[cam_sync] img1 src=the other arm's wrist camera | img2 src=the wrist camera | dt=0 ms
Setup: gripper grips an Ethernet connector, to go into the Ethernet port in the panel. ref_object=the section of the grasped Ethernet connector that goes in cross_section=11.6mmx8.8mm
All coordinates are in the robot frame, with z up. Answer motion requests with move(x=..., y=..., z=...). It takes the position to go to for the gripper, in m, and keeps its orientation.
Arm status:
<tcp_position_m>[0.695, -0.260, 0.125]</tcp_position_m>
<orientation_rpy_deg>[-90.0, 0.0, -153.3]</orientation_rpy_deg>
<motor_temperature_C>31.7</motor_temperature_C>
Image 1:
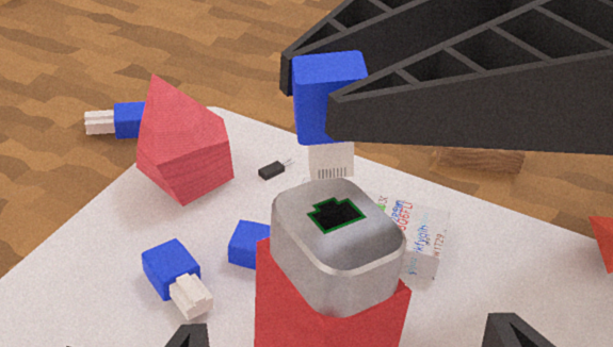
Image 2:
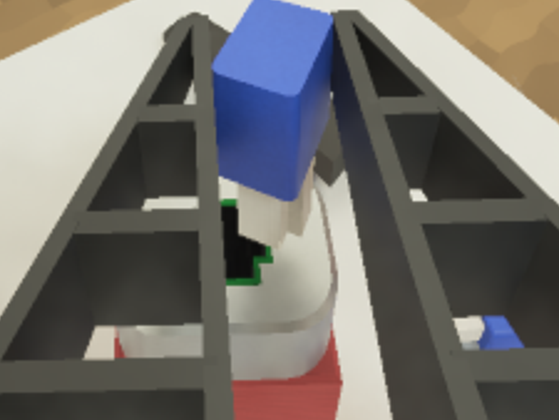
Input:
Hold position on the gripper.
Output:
move(x=0.695, y=-0.260, z=0.125)
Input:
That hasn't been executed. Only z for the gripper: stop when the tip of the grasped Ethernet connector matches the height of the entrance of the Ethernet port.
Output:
move(x=0.695, y=-0.260, z=0.114)
